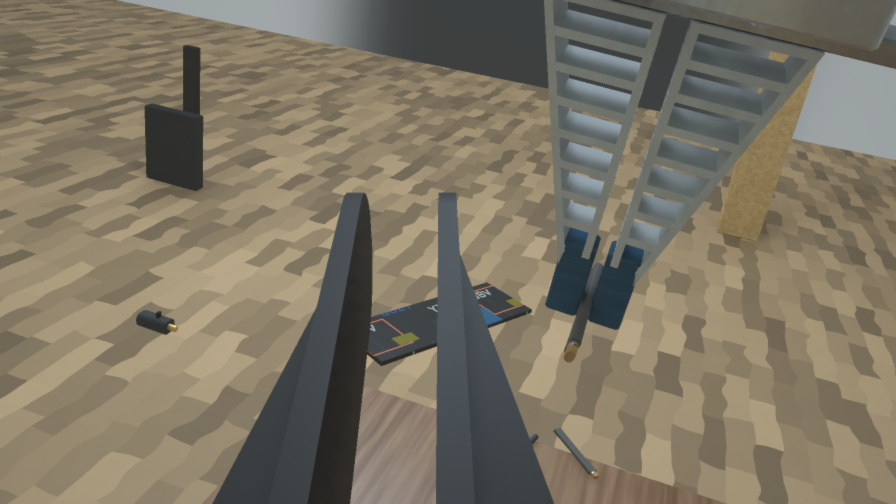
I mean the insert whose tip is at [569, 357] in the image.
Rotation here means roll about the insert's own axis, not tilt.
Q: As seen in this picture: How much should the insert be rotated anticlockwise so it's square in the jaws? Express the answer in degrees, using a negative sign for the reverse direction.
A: +13
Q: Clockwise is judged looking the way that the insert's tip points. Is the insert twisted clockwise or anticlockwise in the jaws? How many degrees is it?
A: 13 deg anticlockwise
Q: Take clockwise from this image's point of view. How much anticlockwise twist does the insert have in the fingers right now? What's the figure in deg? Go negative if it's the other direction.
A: -13
